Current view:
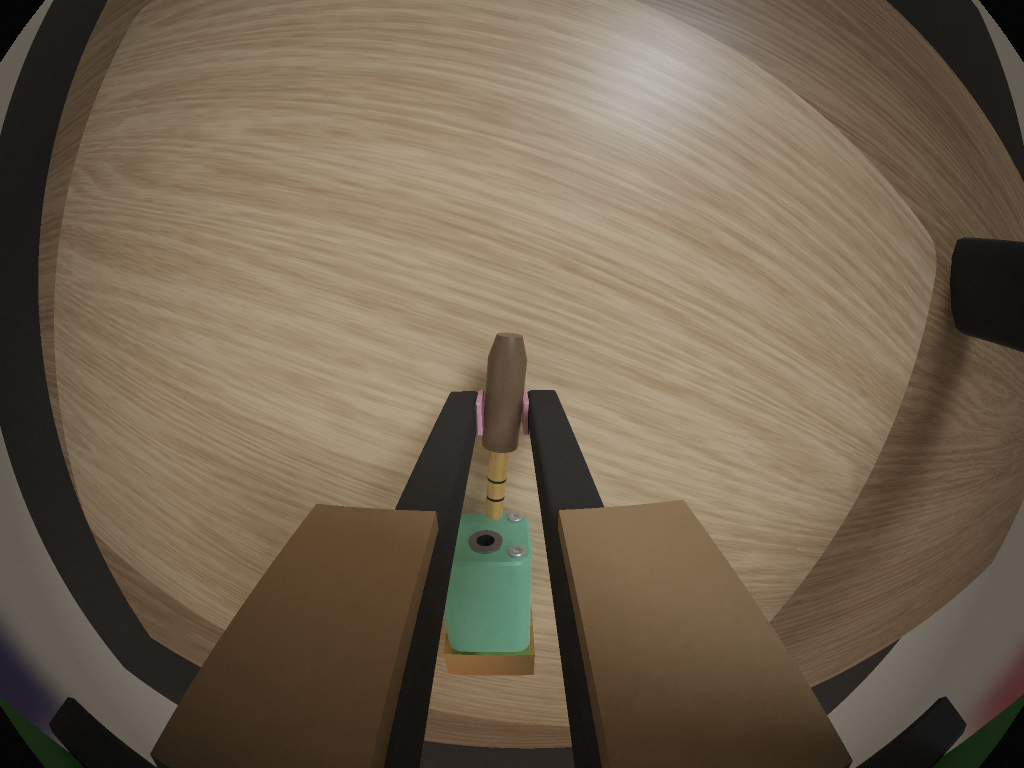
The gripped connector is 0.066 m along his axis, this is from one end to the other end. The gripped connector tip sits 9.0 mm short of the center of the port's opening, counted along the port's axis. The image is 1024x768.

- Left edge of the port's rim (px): (476, 540)

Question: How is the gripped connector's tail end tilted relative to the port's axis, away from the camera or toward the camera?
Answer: Toward

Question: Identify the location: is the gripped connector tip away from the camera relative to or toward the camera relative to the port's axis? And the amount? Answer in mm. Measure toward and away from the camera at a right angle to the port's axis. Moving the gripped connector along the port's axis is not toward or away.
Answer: 3 mm away

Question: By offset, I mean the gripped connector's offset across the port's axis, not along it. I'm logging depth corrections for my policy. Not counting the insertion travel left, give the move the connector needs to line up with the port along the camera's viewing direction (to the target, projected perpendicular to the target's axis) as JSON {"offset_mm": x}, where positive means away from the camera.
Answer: {"offset_mm": -3}
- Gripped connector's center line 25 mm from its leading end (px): (498, 457)
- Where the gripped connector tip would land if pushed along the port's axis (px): (494, 535)
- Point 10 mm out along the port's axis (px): (484, 519)

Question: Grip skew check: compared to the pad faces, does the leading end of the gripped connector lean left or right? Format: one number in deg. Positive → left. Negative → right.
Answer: 6
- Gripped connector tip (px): (493, 516)

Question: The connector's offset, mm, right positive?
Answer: 3 mm

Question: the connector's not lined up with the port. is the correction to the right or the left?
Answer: to the left
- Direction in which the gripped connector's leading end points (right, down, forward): [-0.09, 0.95, 0.30]
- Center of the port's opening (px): (485, 540)
